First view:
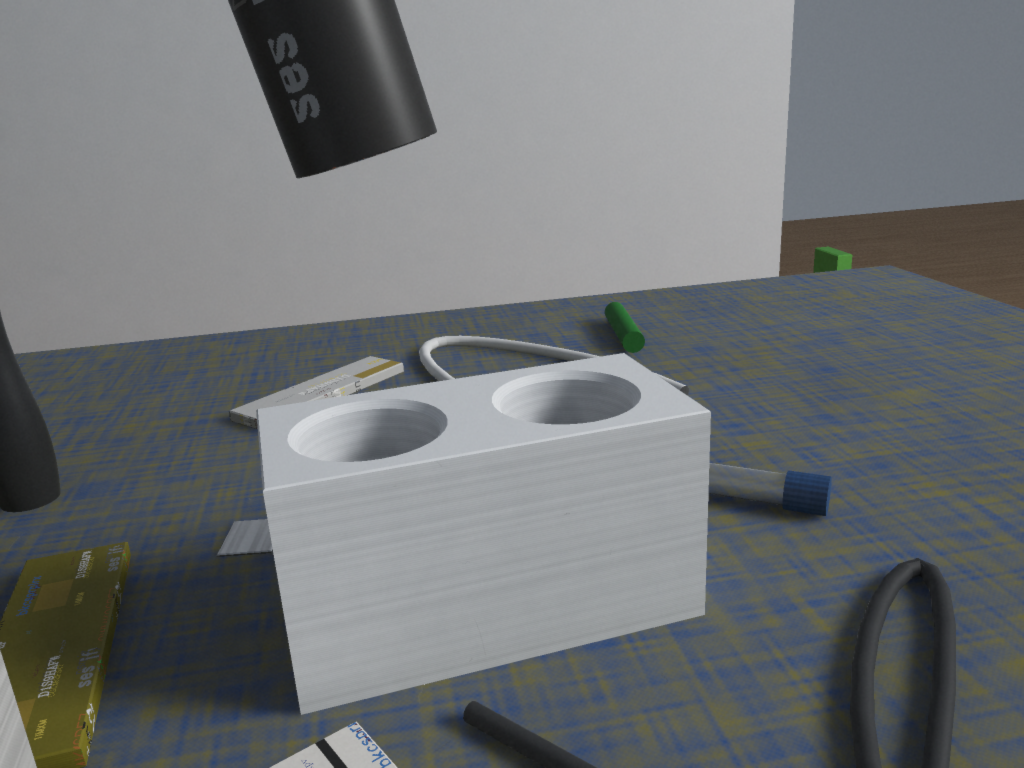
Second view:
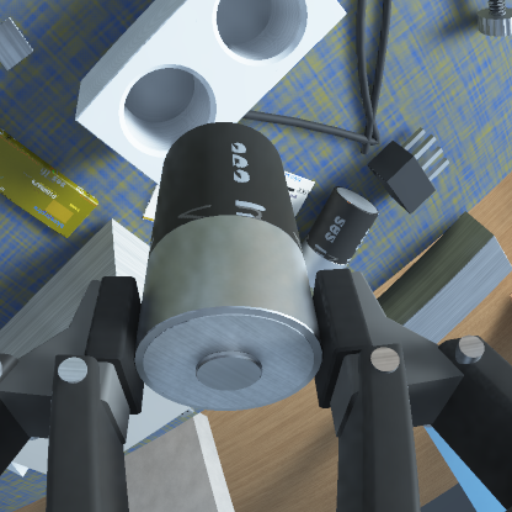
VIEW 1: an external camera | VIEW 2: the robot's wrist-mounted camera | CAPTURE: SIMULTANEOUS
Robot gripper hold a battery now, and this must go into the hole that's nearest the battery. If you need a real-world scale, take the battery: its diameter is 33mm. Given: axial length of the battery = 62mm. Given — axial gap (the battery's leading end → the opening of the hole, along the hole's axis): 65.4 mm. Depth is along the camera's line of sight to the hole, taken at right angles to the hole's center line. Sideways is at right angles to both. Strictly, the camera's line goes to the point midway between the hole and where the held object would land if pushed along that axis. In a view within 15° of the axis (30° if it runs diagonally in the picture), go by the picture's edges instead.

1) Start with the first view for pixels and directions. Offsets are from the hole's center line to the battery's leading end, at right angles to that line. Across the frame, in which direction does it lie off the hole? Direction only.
right

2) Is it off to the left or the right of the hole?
right

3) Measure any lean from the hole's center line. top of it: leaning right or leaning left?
left

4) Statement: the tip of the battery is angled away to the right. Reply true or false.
true

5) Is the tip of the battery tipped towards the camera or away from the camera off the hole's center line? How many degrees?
Towards, 3 degrees

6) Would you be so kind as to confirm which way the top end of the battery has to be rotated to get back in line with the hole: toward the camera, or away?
Toward
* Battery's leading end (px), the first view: (367,155)
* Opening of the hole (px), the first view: (368,427)
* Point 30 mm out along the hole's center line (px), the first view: (354,311)
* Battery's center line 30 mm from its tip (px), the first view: (318,16)
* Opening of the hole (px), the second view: (168,112)
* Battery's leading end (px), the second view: (222,175)
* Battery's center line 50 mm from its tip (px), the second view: (227,320)
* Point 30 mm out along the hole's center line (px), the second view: (180,140)
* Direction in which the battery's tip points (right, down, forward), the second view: [-0.01, -0.55, 0.83]
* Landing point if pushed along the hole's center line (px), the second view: (183,102)
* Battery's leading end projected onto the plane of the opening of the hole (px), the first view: (396,425)

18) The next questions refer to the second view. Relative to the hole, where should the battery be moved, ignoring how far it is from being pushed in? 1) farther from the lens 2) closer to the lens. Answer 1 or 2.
1

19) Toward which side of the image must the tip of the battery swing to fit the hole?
Left

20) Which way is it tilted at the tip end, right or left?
right
